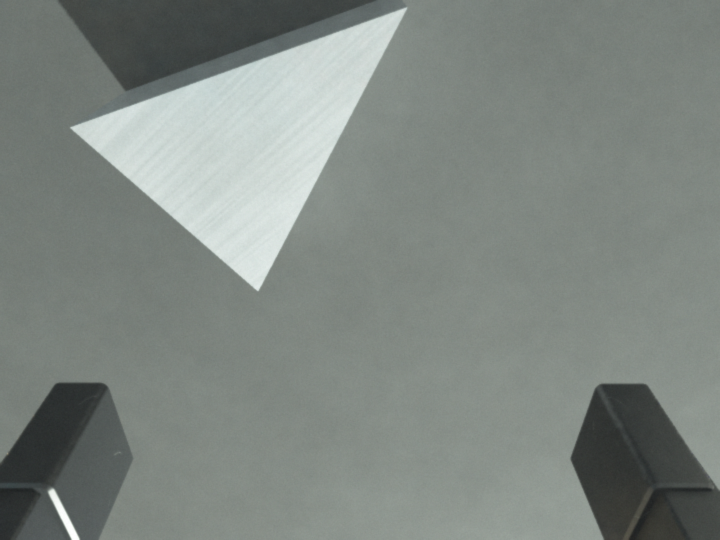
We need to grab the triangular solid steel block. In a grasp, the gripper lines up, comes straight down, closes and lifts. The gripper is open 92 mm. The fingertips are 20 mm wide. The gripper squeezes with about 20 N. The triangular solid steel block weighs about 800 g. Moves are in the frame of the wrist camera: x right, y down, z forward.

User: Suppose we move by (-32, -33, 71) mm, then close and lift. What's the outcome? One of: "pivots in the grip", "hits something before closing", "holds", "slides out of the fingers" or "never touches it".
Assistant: slides out of the fingers

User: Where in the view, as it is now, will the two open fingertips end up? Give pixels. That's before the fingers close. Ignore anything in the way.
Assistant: (123, 262) and (396, 263)

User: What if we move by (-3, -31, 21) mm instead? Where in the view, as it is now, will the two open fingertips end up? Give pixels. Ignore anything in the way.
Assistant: (152, 267) and (532, 269)
